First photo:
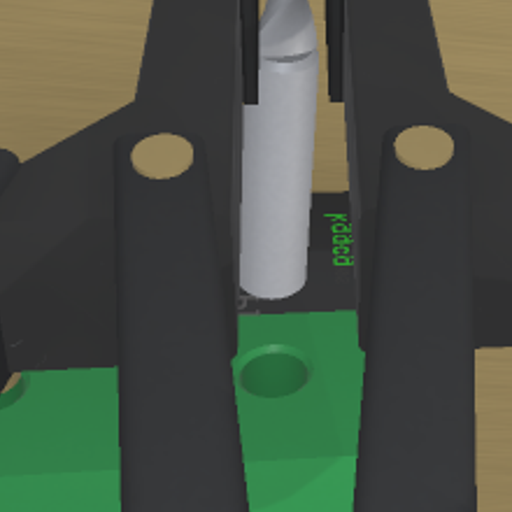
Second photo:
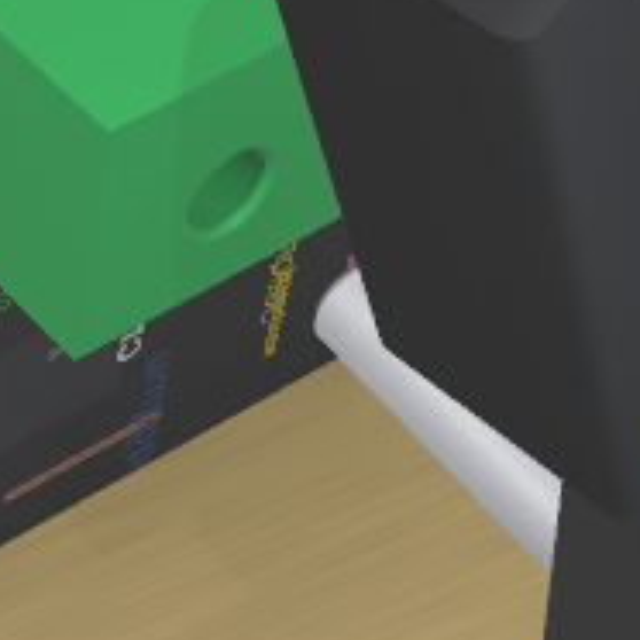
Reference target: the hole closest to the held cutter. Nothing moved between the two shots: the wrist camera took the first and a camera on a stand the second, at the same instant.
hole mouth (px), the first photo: [273, 370]
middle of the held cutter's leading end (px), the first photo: [271, 282]
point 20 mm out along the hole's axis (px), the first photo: [270, 233]
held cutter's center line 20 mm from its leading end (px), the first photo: [278, 135]
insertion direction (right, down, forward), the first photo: [-0.05, 0.89, 0.46]
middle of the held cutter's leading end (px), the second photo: [349, 294]
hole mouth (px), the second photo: [230, 195]
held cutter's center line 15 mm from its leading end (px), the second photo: [477, 423]
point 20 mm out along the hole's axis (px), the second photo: [405, 352]
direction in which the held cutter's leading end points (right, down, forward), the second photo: [-0.50, -0.66, 0.56]
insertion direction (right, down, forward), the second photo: [-0.55, -0.64, 0.54]
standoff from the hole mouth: 13.6 mm
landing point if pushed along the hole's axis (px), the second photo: [231, 188]
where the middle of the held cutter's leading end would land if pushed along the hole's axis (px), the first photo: [274, 374]
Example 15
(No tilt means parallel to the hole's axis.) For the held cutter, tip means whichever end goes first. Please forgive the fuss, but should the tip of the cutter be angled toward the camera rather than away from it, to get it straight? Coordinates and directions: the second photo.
Yes
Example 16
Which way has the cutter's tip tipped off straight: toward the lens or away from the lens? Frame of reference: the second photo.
Away from the lens, by 2°.
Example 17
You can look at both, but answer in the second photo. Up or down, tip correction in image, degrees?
Down 3°
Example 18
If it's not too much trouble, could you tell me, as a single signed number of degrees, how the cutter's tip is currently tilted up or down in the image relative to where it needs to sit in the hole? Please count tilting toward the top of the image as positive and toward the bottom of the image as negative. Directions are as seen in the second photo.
+3°
